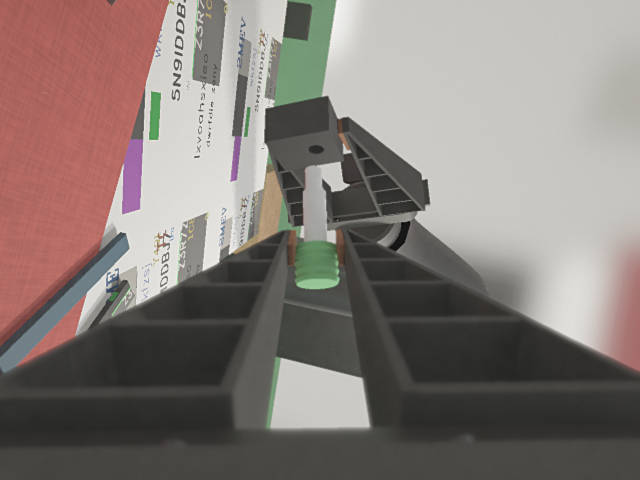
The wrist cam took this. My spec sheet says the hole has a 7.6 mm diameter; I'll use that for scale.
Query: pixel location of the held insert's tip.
(313, 169)
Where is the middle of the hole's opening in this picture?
(315, 149)
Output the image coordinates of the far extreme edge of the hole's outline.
(315, 153)
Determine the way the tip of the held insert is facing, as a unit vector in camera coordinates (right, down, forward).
[-0.04, -0.94, 0.34]
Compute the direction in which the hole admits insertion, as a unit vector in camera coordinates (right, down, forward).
[-0.02, -0.94, 0.34]
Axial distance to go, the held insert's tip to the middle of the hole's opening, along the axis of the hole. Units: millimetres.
21 mm
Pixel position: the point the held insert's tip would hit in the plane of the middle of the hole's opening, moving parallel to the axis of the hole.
(312, 128)
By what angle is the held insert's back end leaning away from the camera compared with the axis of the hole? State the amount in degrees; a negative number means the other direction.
-0.2
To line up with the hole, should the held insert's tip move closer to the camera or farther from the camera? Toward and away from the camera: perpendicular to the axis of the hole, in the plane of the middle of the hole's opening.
farther
